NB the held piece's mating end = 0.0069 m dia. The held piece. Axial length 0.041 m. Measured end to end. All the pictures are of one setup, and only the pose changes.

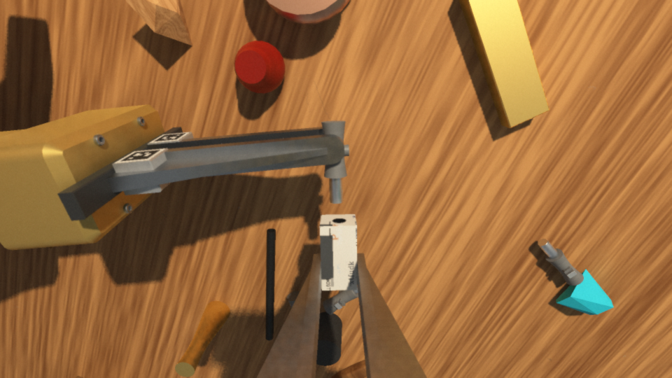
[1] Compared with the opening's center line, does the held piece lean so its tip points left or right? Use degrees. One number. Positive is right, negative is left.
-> 1
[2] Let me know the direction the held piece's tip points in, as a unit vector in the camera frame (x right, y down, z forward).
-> [0.04, 0.96, 0.27]

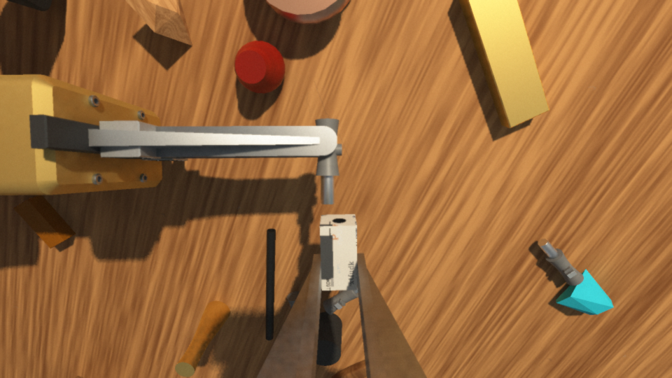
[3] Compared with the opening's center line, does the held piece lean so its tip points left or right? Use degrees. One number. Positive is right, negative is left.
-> -1
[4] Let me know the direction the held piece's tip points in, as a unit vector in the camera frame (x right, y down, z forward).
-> [0.01, 1.00, 0.05]

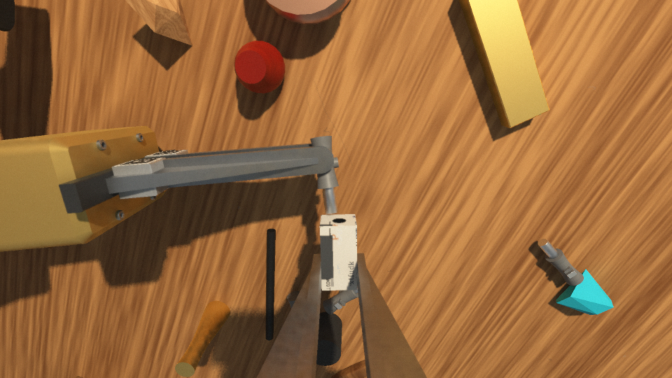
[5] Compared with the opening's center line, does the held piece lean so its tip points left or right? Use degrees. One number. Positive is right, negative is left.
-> 7
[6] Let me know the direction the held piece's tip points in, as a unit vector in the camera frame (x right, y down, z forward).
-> [0.14, 0.99, 0.07]

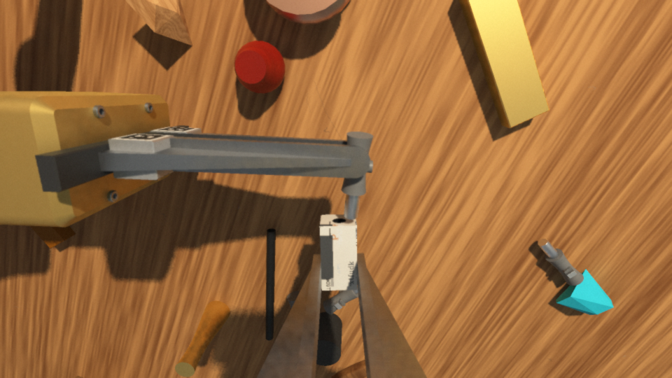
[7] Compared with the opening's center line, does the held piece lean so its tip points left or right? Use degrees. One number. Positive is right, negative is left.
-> -6
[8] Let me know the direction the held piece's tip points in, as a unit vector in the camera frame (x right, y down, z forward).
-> [-0.08, 0.91, 0.41]

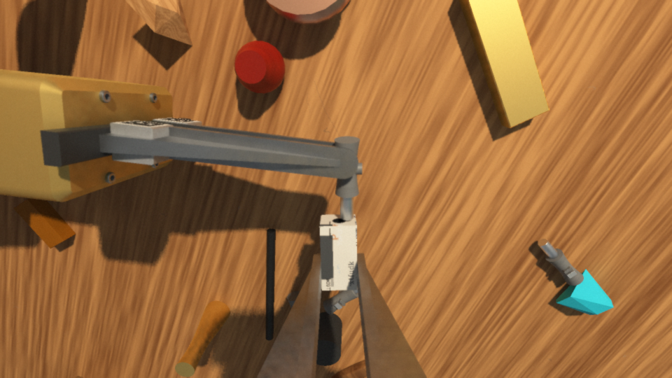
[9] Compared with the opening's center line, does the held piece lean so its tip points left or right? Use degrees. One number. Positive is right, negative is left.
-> 0
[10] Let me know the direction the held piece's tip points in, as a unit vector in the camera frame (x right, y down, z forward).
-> [0.01, 0.91, 0.43]

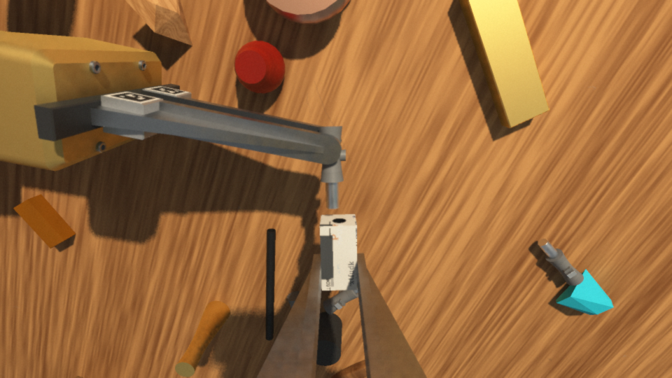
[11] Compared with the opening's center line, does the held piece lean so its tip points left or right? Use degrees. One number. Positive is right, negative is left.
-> 0
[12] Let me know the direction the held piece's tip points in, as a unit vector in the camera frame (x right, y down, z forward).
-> [0.03, 0.98, 0.20]

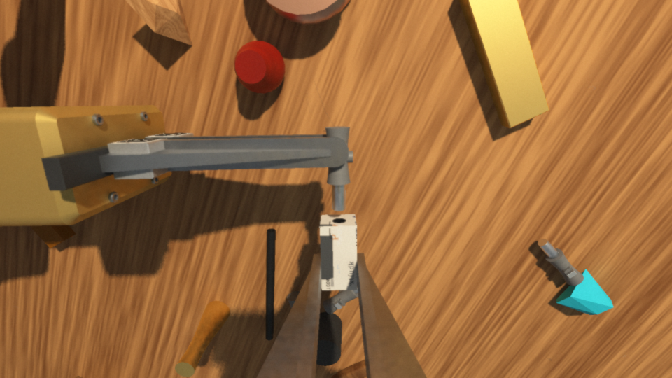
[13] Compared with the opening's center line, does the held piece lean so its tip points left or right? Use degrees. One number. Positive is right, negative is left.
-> 0
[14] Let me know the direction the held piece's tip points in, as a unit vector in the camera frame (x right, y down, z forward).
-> [0.02, 0.97, 0.26]

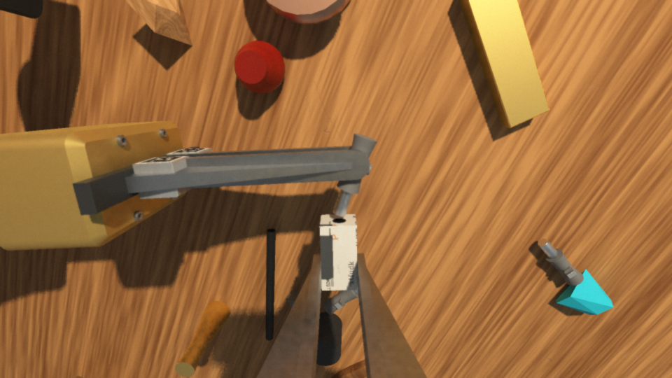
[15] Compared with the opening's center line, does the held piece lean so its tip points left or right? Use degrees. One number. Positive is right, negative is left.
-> -19
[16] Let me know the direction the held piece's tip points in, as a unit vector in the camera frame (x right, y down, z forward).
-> [-0.31, 0.91, 0.28]
